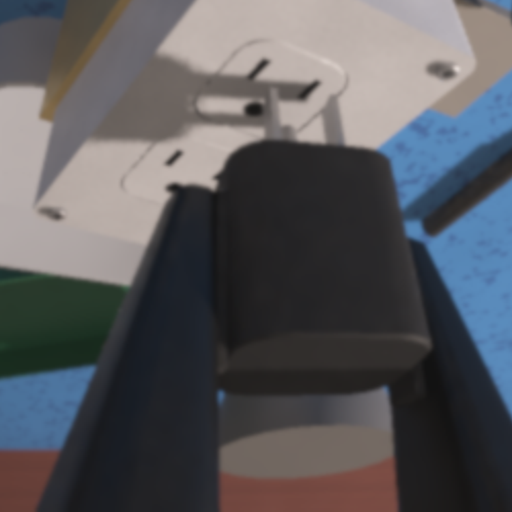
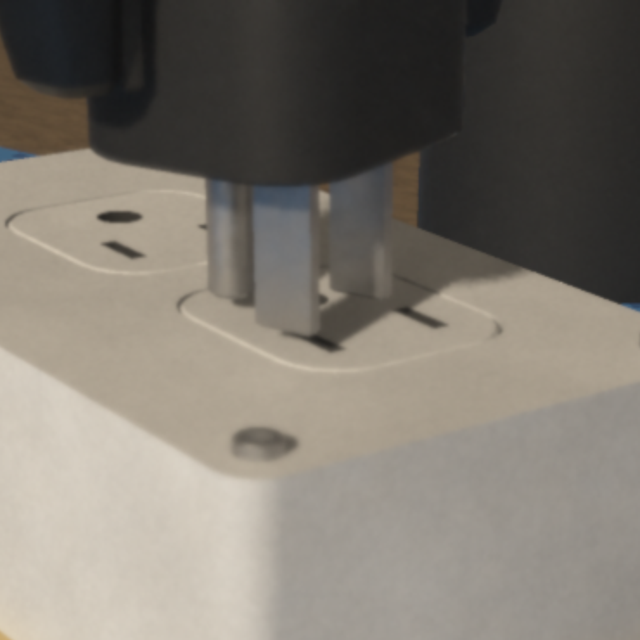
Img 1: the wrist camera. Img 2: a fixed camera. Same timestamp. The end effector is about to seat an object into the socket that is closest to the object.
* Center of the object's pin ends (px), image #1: [292, 113]
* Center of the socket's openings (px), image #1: [270, 93]
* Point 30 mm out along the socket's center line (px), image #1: [279, 226]
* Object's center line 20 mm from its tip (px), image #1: [301, 199]
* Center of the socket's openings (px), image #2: [338, 314]
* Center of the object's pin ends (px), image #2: [280, 303]
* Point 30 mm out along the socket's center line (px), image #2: [346, 11]
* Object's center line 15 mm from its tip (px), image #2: [279, 152]
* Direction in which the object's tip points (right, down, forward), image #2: [0.01, 0.93, 0.38]
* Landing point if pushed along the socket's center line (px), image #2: [280, 323]
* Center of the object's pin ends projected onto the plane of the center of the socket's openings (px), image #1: [292, 106]
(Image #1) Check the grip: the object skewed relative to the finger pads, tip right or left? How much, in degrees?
1° left
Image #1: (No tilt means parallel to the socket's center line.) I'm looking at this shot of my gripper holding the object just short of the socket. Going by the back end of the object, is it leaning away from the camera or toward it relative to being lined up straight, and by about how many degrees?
Away from the camera, 2°
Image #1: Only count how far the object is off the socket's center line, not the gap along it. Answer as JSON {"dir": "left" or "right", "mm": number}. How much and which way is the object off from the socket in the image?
{"dir": "right", "mm": 4}
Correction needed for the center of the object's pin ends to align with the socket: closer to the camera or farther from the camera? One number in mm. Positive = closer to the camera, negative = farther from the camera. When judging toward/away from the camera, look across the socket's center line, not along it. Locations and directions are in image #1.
5
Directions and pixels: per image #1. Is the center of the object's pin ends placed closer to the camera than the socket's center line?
No
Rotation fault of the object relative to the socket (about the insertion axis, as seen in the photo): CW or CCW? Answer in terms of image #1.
CCW
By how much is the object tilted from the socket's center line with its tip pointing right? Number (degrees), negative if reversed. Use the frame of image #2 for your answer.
2
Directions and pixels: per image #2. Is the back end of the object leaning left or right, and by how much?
Left, 2°
